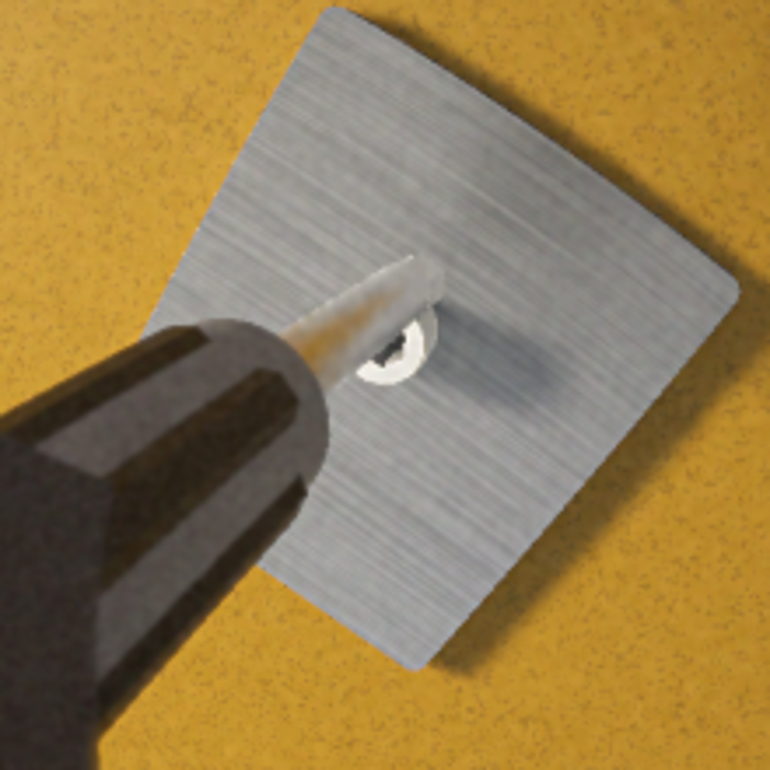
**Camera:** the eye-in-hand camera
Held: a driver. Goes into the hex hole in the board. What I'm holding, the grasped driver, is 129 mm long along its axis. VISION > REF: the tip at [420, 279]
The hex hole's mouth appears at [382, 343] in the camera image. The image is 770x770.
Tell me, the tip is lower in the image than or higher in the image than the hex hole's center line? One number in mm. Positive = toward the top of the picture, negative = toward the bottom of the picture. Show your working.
Tip at [420, 279], hex hole at [382, 343]
Gap along the axis ≈ 13.8 mm
Pushed straight in, it lands at [436, 262]
Its miss has a component of 85.9 px toward the top of the picture
Scale that way ≈ 5.7 px/mm
Offset = 85.9 / 5.7 = 15.1 mm
Answer: 15.1
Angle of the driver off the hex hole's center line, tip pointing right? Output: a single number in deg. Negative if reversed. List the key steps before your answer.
Tip at [420, 279]
50 mm back along its center line: [305, 363]
If it were straight, that would be at [330, 376]
The difference has a component of 24.6 px left
At about 9.0 px/mm, that's 24.6 / 9.0 = 2.7 mm
Its rear end leans asin(2.7 / 50) = 3° that way, so its tip points right
Answer: 3
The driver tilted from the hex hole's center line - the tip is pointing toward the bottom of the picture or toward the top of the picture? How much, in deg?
1° down
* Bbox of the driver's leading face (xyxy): [399, 257, 441, 302]
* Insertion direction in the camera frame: [0.30, -0.49, 0.82]
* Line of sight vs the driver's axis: 18°
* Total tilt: 3°
